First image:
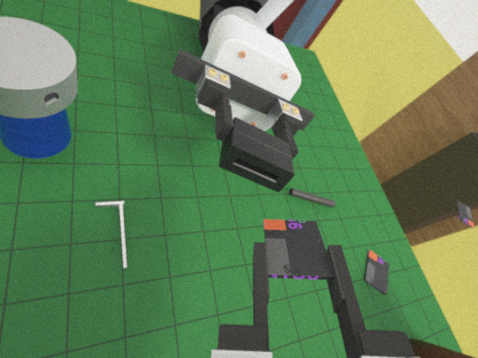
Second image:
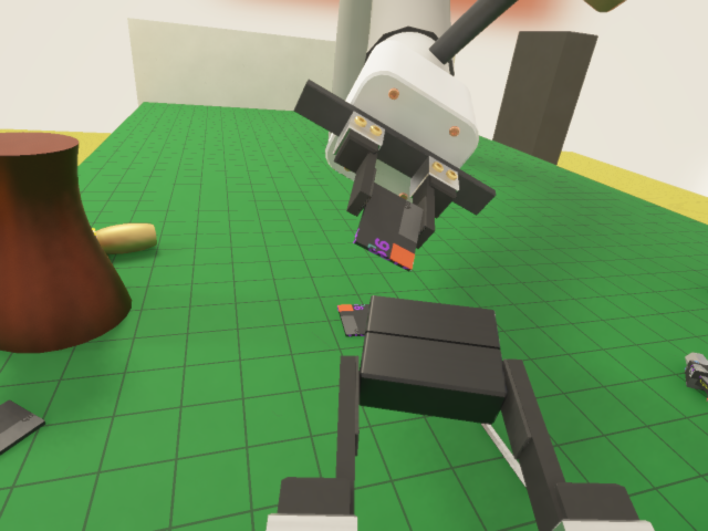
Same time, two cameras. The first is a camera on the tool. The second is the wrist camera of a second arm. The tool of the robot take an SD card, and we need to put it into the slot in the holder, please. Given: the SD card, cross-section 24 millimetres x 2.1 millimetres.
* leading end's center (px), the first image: (289, 221)
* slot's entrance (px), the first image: (256, 170)
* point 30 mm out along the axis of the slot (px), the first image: (257, 214)
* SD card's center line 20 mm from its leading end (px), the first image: (296, 253)
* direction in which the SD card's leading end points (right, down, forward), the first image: [0.03, -0.48, 0.88]
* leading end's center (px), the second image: (382, 256)
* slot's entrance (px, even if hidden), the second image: (428, 319)
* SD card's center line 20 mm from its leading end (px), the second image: (392, 217)
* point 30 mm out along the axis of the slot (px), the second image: (429, 257)
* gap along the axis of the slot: 27.0 mm
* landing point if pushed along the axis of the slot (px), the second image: (375, 311)
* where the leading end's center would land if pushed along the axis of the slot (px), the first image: (284, 182)

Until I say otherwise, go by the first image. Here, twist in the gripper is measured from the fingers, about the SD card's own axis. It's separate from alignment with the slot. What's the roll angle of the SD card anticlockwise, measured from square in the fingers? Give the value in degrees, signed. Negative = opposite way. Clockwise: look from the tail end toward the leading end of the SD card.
0

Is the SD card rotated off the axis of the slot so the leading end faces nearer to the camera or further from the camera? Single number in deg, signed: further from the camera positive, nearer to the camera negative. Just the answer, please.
12

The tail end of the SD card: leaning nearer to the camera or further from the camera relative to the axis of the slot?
nearer

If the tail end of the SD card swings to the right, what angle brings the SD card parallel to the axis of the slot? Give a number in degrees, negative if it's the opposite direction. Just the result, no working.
-2

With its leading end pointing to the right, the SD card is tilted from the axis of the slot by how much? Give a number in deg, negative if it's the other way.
-2

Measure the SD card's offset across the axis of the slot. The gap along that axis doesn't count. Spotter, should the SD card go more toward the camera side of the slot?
Yes

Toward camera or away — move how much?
9.3 mm toward the camera.

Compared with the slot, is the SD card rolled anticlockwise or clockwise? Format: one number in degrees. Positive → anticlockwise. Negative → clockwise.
27

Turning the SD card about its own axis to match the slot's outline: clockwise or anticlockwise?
clockwise
